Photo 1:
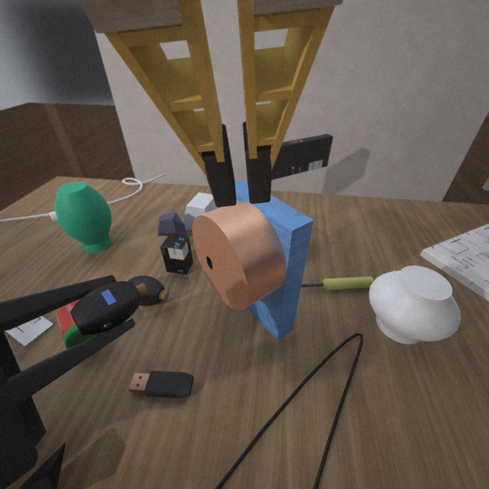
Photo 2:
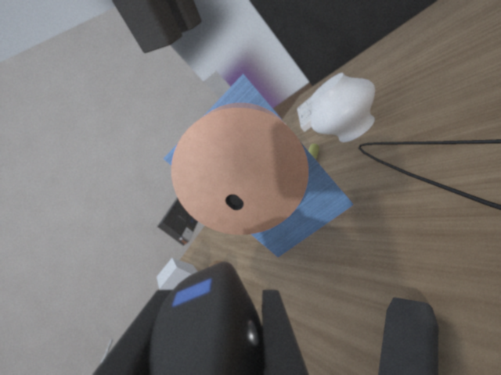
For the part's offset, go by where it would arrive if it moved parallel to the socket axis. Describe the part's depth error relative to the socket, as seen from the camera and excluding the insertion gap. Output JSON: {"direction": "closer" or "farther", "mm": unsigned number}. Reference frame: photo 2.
{"direction": "farther", "mm": 1.9}

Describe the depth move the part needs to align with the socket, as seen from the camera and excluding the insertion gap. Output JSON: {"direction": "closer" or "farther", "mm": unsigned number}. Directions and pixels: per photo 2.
{"direction": "closer", "mm": 1.9}

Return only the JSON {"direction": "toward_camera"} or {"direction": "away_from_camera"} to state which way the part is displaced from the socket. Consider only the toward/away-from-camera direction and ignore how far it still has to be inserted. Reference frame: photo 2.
{"direction": "away_from_camera"}

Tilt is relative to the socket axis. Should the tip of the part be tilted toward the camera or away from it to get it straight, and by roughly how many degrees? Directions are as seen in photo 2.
Toward the camera, 10°

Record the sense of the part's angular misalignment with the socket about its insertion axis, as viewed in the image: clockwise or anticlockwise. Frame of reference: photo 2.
clockwise

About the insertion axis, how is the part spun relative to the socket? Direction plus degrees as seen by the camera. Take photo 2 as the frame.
CW 20°

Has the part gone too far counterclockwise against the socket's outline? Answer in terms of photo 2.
No

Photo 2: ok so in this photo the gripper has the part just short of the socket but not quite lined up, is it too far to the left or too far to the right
too far to the left

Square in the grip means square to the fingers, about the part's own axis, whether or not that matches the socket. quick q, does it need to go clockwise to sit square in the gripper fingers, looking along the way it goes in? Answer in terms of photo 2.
yes

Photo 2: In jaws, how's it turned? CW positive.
-23°

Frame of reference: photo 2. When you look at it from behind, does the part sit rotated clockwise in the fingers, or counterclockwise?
counterclockwise
